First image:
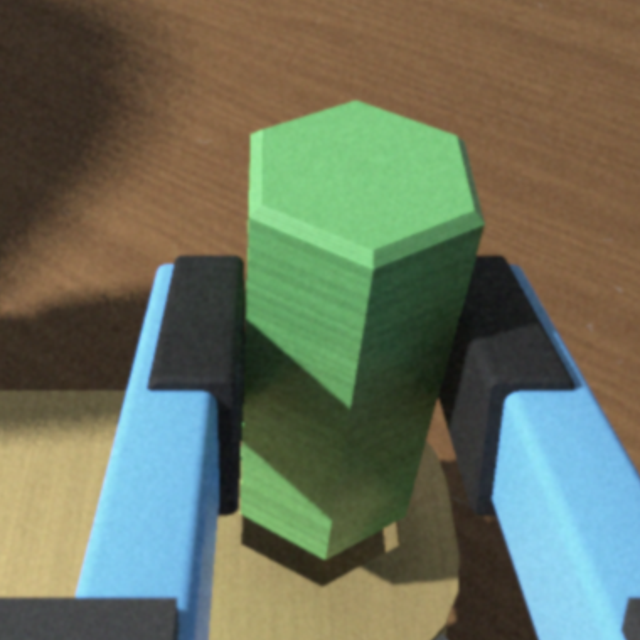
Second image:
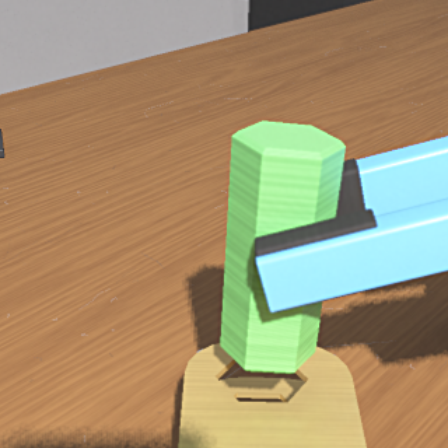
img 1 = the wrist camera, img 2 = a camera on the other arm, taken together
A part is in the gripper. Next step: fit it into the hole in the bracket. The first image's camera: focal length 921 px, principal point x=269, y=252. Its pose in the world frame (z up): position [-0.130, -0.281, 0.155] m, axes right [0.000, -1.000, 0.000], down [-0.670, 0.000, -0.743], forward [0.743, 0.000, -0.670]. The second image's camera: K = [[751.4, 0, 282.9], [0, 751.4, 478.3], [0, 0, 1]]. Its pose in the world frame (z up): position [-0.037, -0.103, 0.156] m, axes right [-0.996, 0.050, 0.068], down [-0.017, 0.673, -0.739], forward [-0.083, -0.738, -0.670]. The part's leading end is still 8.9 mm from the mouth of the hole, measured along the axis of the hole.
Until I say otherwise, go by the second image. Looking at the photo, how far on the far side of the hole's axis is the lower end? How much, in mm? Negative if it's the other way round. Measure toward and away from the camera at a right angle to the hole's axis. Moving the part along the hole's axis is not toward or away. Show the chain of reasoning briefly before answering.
The second image: lower end at x=267, y=352, hole at x=262, y=377
The first image: lower end at x=320, y=478, hole at x=318, y=504
Let g be the gap along the axis, d the offset away from the second image's camera, and s the offset to the right in the second image
s ≈ 1.2 mm
In the second image it looks 7.3 mm out along the axis: 0.82 g + 0.57 d = 7.3
In the first image it looks 0.0 mm across the axis (right is positive): 1.0 d + 0.03 s = 0.0
Solving: g = 8.9 mm, d = 0.0 mm
Final answer: 0.0
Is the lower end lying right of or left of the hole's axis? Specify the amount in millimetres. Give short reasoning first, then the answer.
Lower end at x=267, y=352, hole at x=262, y=377
Gap along the axis ≈ 8.9 mm
Pushed straight in, it lands at x=266, y=378
Its miss has a component of 4.1 px right
Scale that way ≈ 3.36 px/mm
Offset = 4.1 / 3.36 = 1.2 mm
Final answer: right, 1.2 mm
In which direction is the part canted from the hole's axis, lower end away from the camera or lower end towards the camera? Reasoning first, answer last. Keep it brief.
If it were straight, the part would be seen about 57° from end-on
It's seen about 60° from end-on
Its back end leans 60 - 57 = 3° away from the camera, so its lower end points towards the camera
Final answer: towards
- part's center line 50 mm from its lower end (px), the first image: x=354, y=234
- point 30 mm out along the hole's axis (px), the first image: x=326, y=380
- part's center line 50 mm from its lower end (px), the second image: x=285, y=176
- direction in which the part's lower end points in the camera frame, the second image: [-0.10, 0.76, 0.64]
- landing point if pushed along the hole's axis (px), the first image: x=318, y=510
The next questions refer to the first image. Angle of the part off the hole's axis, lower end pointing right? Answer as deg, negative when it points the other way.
-2
